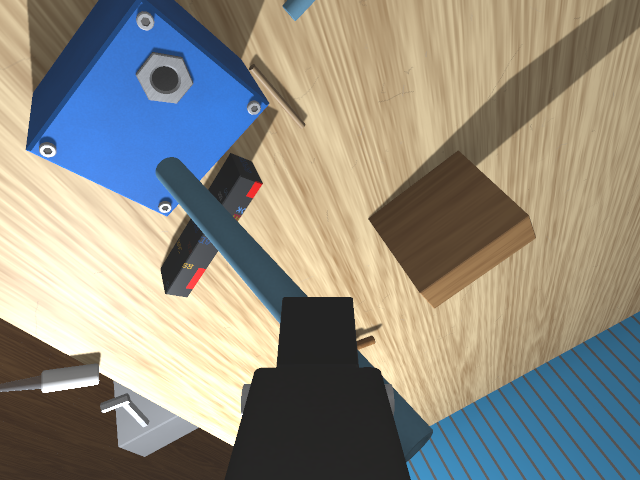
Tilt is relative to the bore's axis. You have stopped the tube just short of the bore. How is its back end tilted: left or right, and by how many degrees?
Right, 16.4°
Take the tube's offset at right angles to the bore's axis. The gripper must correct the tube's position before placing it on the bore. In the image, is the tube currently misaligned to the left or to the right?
To the left
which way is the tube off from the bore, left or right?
left
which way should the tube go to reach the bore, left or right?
right
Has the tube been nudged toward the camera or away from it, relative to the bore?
Away from it
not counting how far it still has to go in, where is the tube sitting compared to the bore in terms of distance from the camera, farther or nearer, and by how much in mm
farther, 8.8 mm
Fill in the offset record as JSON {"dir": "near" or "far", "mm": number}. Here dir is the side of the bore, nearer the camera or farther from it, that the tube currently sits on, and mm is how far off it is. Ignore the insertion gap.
{"dir": "far", "mm": 8.8}
